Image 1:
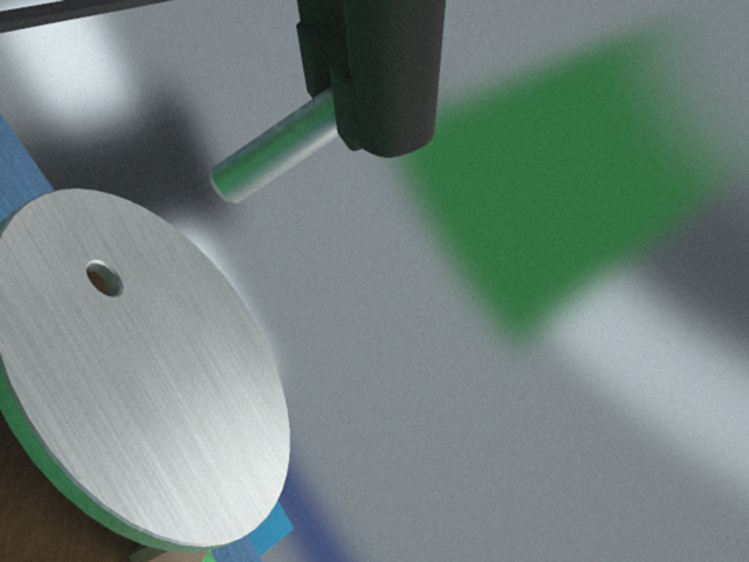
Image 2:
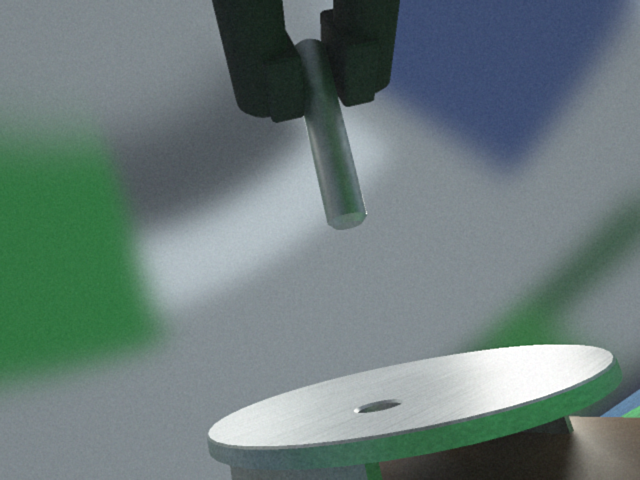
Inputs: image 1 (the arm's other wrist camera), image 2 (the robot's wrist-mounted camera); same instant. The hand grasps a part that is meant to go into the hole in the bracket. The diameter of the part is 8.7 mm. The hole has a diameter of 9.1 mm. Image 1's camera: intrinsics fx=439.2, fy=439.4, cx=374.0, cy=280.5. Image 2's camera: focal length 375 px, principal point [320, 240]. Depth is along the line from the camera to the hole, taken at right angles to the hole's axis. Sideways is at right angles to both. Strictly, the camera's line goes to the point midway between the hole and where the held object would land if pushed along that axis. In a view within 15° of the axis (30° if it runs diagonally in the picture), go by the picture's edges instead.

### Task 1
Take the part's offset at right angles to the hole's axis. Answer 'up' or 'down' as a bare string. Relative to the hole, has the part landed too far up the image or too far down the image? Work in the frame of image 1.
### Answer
up

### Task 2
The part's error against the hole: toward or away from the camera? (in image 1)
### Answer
Toward

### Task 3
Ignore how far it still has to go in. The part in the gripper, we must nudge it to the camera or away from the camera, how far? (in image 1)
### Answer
Away from the camera, 4.3 mm.

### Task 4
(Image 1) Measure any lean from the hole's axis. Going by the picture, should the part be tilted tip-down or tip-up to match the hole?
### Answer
tip-up

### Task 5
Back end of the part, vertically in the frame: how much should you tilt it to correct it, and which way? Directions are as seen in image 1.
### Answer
2°, down

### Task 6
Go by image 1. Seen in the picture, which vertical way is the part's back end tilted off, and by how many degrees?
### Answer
Up, 2°
